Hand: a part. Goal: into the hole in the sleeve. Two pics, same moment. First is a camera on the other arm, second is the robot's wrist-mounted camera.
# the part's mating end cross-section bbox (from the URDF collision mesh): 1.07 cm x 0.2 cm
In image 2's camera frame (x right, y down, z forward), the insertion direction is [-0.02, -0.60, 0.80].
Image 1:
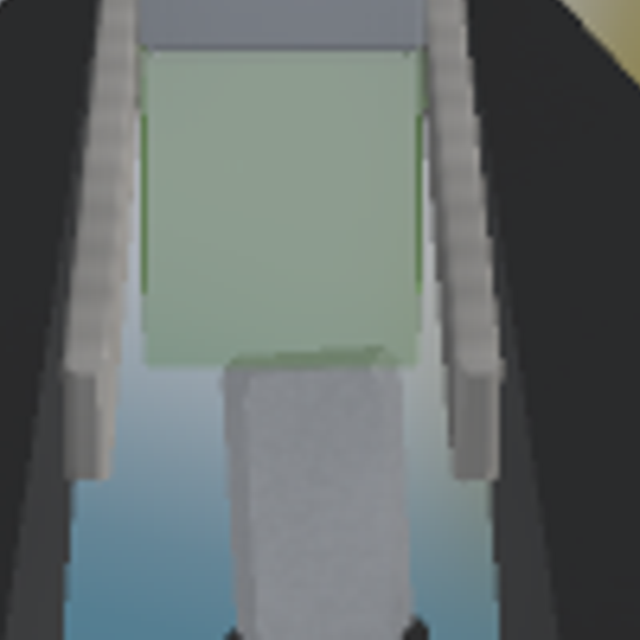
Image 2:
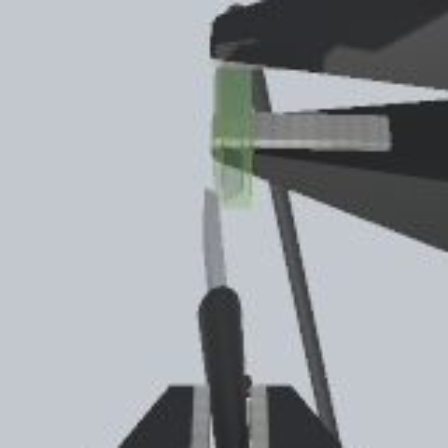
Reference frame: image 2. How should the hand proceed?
Tilt the part's tail end 5.3° left and 2.8° towards the camera, pivoting on its tip. Twist it 2.3° counterclockwise, as seen from its tail end. Shift the part 0.35 cm right and 0.18 cm towards the camera. Then push it straight in.
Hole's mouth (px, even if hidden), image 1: (281, 329)
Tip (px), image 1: (310, 360)
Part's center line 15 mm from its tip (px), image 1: (322, 584)
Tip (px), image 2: (209, 207)
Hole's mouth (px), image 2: (233, 174)
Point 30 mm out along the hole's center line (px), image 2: (232, 338)
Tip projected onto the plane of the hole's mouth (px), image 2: (210, 182)
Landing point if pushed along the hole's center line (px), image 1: (311, 284)
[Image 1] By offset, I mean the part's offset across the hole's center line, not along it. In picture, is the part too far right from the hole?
Yes
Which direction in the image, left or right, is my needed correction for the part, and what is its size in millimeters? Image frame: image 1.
Left, 1.7 mm
